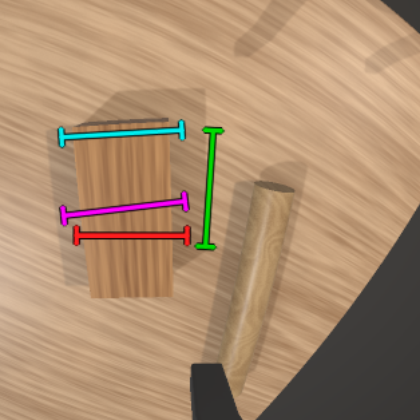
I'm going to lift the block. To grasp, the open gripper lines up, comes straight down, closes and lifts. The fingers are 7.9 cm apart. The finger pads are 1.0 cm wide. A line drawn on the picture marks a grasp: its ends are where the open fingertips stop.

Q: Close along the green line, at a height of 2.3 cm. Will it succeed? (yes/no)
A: no
